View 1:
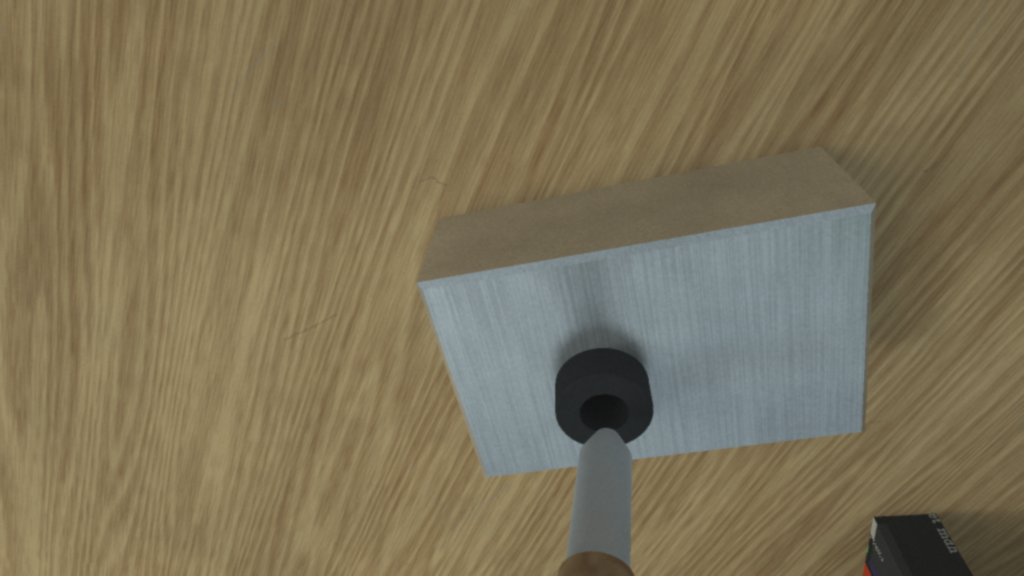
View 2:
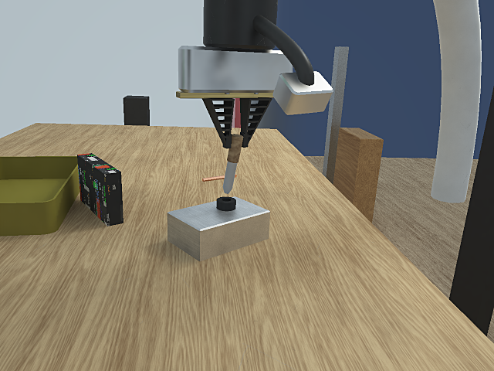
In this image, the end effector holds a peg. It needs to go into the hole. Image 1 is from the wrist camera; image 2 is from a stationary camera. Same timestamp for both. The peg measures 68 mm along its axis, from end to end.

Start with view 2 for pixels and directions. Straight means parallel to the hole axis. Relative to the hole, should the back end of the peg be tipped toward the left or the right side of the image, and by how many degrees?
Toward the left side, 9 degrees
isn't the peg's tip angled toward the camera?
no
